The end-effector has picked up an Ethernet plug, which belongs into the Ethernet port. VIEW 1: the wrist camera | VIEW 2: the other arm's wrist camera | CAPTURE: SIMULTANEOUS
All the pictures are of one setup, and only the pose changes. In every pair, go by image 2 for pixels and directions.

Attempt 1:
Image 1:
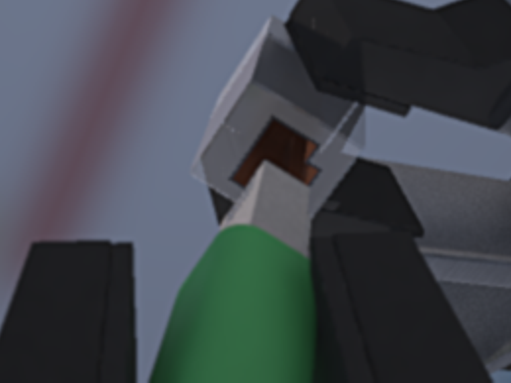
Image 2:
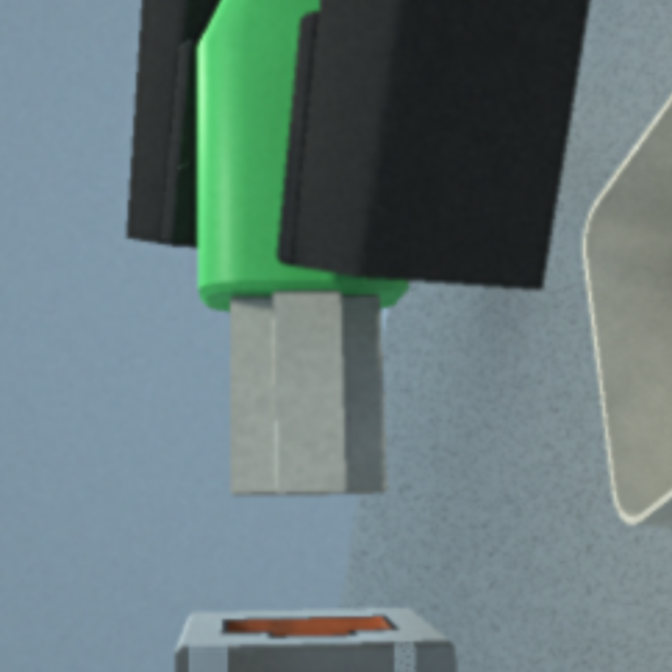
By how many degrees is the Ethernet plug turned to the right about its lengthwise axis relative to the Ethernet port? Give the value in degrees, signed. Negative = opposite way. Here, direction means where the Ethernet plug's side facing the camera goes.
0

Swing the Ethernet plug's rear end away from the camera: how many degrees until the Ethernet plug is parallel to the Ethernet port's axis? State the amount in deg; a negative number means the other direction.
0

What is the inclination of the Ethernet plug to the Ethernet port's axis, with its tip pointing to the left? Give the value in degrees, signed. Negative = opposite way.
0

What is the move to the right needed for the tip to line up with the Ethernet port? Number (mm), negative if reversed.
0
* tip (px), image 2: [306, 493]
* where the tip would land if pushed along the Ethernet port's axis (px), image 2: [309, 625]

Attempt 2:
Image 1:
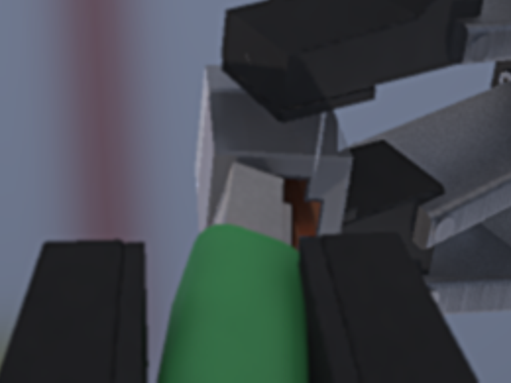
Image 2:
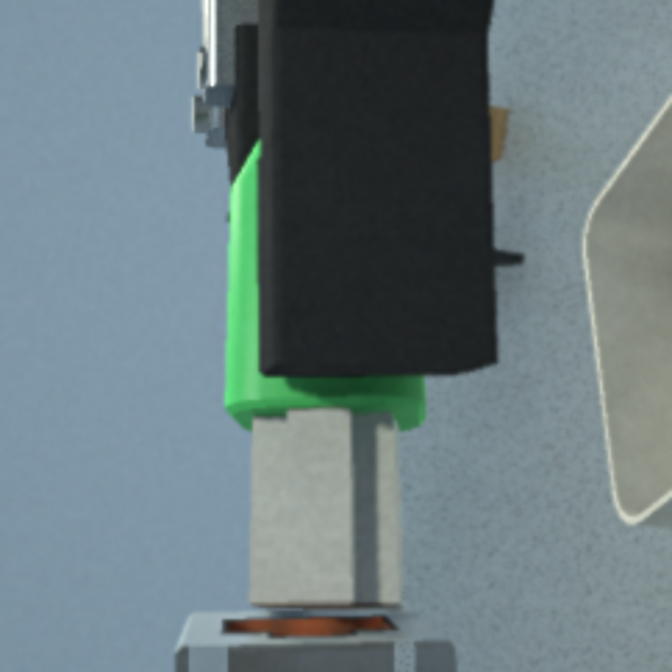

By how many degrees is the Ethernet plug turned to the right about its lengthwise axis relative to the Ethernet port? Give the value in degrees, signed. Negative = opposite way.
-12

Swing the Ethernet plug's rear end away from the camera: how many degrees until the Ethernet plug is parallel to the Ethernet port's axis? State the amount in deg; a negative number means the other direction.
-9

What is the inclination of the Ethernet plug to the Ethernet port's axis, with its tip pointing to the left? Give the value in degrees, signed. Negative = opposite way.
1

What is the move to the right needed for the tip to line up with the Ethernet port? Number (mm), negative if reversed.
-2
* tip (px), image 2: [328, 607]
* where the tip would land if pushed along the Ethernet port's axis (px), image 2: [328, 616]

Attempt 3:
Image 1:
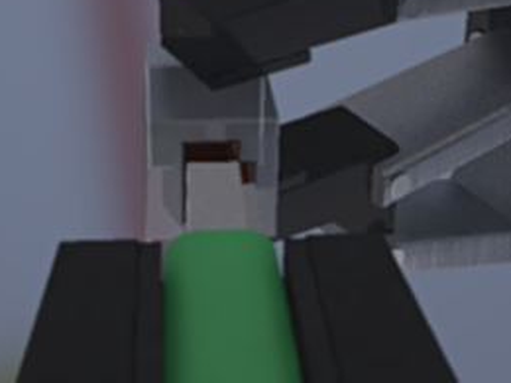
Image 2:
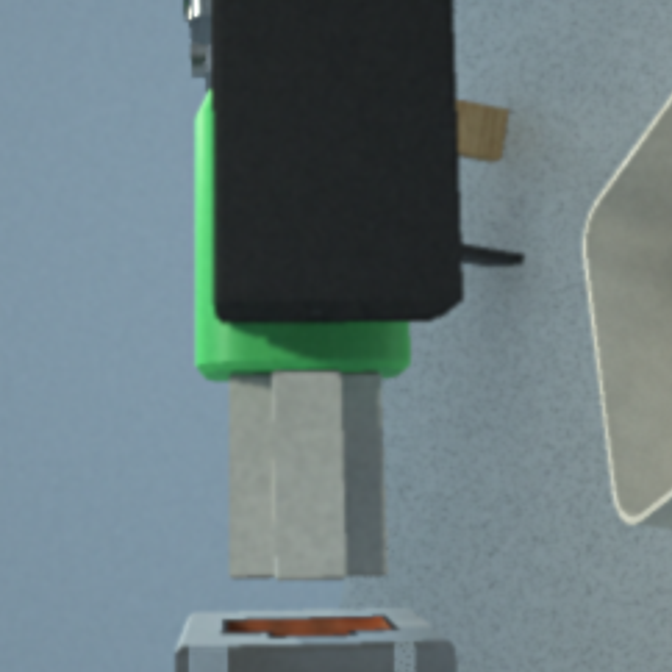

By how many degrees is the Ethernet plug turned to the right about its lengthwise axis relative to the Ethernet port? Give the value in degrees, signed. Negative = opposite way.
0

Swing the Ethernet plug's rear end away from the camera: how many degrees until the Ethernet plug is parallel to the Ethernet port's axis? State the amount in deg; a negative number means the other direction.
0

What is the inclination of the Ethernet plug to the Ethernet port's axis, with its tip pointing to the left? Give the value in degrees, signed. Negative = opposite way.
0

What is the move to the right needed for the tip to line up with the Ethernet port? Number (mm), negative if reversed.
0
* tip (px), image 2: [306, 573]
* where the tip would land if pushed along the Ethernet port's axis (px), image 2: [307, 624]

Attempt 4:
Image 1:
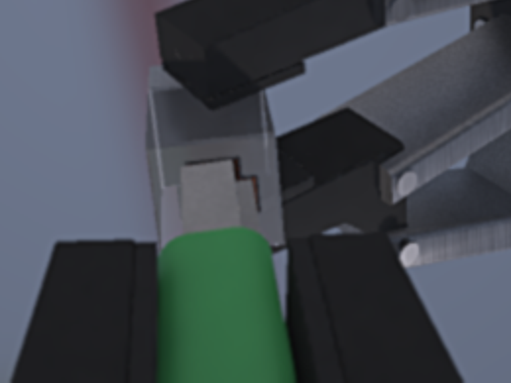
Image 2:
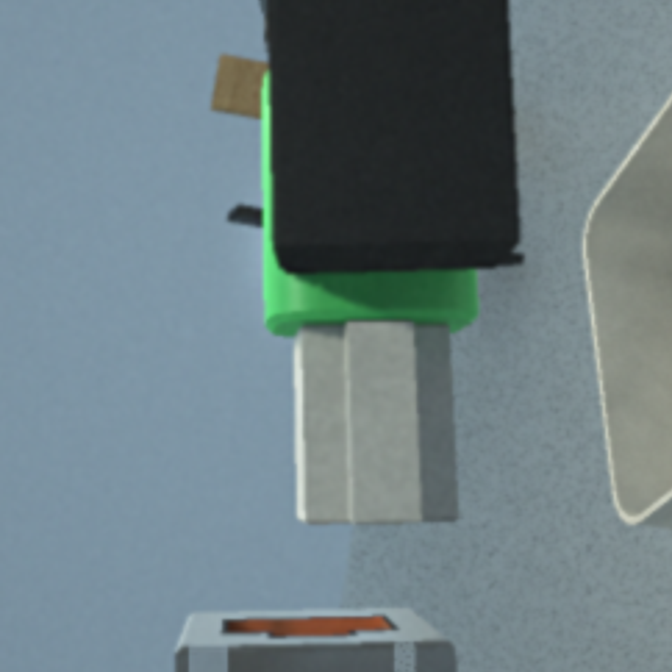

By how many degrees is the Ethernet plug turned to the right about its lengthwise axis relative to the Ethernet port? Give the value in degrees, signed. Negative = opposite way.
2

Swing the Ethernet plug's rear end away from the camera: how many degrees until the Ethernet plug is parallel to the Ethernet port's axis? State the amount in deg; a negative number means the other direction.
0

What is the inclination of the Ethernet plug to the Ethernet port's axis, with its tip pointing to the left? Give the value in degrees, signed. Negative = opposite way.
0

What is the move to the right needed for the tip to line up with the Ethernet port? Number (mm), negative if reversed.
-5
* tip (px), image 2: [375, 521]
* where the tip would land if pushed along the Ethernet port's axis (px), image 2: [379, 622]

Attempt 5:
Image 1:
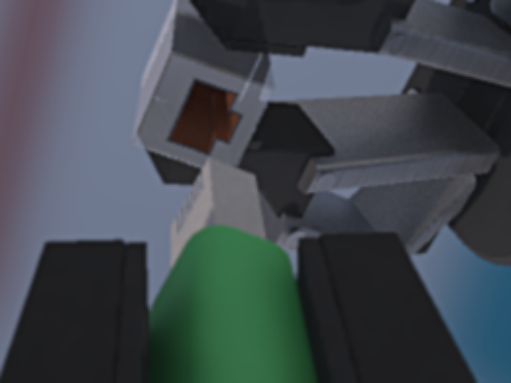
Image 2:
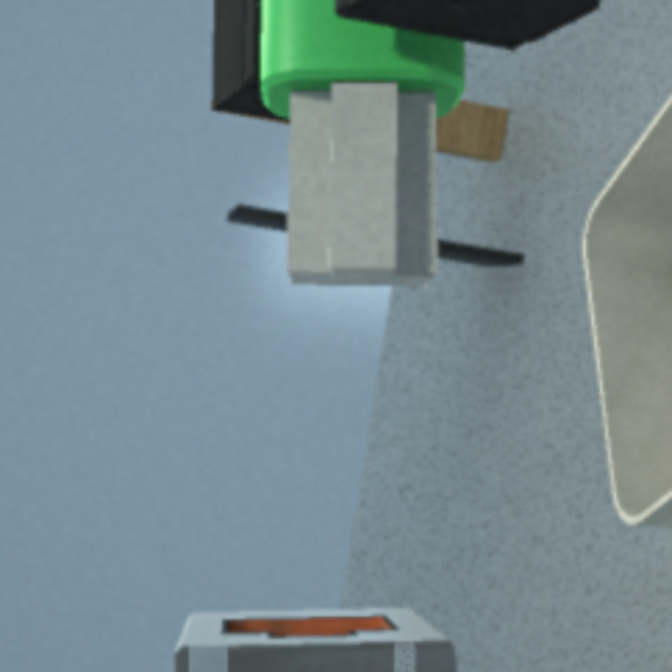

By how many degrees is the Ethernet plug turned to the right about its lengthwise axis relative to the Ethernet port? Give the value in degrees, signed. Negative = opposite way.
-4

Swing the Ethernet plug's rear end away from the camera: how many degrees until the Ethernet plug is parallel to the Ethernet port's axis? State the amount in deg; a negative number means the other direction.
2

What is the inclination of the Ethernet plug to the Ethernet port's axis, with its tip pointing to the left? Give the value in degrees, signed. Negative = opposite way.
2

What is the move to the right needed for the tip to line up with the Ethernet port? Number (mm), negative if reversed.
-5
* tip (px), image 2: [359, 281]
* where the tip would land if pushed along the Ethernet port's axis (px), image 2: [370, 623]

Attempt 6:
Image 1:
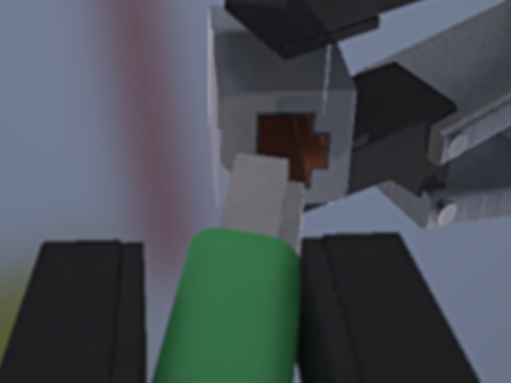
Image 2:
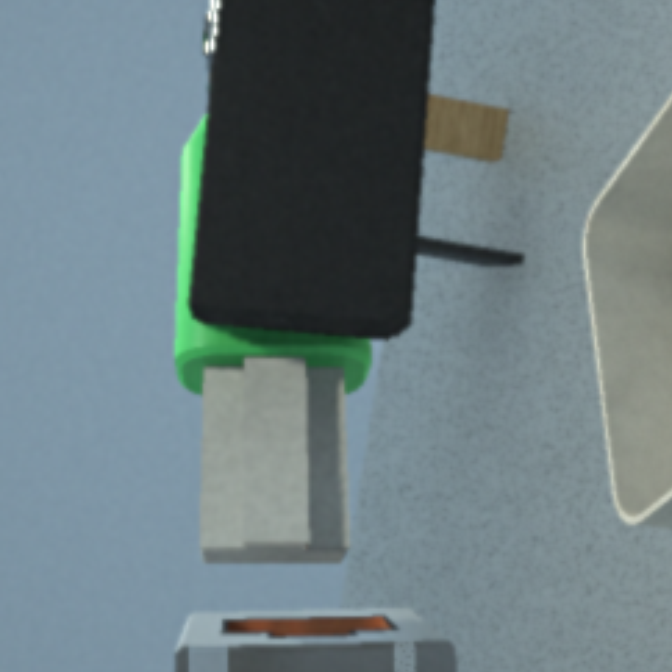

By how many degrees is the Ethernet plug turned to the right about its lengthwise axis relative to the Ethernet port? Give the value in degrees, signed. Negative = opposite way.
0

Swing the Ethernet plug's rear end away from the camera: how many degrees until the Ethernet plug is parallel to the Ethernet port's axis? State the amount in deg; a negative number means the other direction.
-14

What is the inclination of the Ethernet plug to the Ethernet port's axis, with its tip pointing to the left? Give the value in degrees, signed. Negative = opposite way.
0

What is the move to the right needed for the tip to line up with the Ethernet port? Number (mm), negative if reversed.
3
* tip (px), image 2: [273, 557]
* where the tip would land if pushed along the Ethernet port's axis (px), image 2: [274, 619]
